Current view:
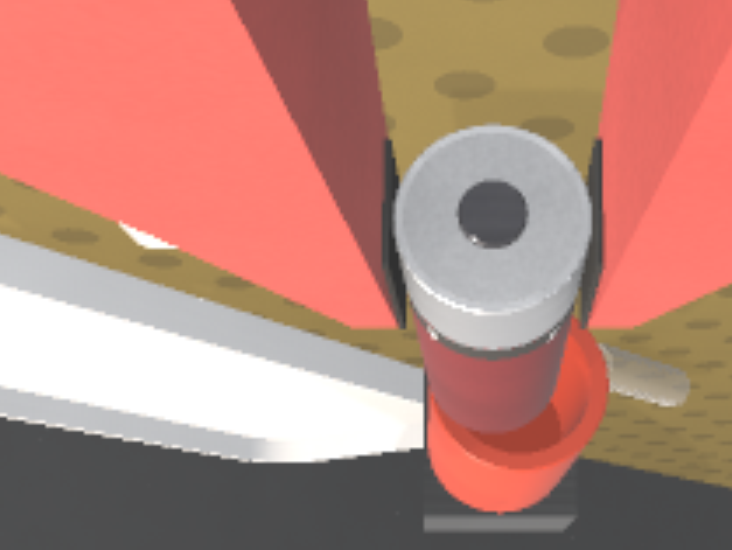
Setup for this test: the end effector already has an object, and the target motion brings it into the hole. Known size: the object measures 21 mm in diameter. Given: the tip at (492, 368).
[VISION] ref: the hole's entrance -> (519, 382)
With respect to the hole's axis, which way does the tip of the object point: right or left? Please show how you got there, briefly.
Tip at (492, 368)
50 mm back along its center line: (492, 274)
If it were straight, that would be at (516, 272)
The difference has a component of 23.4 px left
At about 8.28 px/mm, that's 23.4 / 8.28 = 2.8 mm
Its tail end leans asin(2.8 / 50) = 3° that way, so its tip points right
Final answer: right

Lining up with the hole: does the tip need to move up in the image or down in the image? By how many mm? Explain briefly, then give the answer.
Tip at (492, 368), hole at (519, 382)
Gap along the axis ≈ 1.3 mm
Pushed straight in, it lands at (492, 370)
Its miss has a component of 11.6 px up in the image
Scale that way ≈ 6.06 px/mm
Offset = 11.6 / 6.06 = 1.9 mm
Final answer: 1.9 mm down
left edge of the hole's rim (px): (447, 381)
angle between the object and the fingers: 0 degrees
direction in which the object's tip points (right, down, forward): [0.00, 0.21, 0.98]
